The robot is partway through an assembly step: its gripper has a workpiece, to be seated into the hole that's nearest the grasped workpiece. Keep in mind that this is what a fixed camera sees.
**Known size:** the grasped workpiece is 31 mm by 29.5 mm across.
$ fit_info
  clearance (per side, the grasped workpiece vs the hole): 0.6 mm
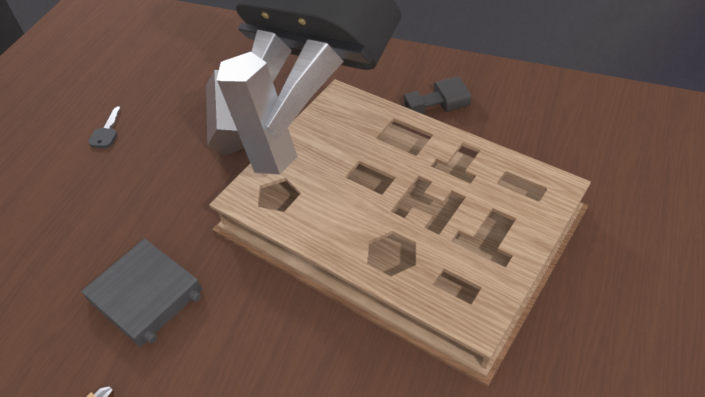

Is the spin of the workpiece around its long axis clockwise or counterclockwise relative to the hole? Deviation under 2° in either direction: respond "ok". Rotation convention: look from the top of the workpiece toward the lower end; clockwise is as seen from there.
ok
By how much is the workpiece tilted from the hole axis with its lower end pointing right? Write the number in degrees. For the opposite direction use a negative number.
6
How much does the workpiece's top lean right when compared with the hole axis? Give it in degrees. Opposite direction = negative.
-6
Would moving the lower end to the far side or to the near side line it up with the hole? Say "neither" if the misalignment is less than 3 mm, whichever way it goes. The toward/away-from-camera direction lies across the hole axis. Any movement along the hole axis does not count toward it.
neither
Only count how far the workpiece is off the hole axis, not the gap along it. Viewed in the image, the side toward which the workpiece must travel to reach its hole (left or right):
Left
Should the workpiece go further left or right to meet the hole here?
left
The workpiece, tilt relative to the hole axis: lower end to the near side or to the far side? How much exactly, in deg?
7° to the near side
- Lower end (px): (274, 160)
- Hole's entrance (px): (277, 194)
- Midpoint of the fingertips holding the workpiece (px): (254, 127)
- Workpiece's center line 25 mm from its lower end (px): (264, 132)
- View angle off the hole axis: 41°
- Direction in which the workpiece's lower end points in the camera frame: [0.19, 0.69, 0.69]
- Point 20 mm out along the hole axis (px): (273, 176)
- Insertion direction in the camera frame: [0.06, 0.63, 0.77]
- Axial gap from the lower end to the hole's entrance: 35.1 mm
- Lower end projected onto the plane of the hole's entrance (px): (282, 193)
